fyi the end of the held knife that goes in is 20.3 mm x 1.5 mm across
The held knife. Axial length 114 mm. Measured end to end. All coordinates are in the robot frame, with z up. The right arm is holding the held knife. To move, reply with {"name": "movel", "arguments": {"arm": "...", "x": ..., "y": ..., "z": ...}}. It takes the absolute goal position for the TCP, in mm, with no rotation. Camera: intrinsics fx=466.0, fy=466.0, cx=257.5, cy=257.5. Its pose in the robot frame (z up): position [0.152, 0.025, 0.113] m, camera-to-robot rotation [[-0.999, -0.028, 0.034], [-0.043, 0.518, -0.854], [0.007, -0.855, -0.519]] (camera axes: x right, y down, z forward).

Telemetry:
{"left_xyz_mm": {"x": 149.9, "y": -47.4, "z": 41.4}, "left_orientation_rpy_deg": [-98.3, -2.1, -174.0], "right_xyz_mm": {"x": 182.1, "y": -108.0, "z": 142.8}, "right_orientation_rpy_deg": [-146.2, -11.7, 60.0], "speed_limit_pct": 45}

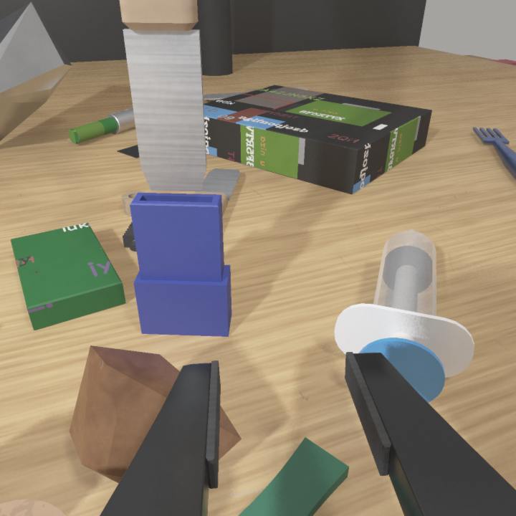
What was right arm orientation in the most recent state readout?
[-146.2, -11.7, 60.0]

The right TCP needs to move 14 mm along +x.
{"name": "movel", "arguments": {"arm": "right", "x": 196.1, "y": -108.0, "z": 142.8}}

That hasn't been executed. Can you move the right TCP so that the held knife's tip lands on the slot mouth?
{"name": "movel", "arguments": {"arm": "right", "x": 182.2, "y": -108.0, "z": 140.0}}
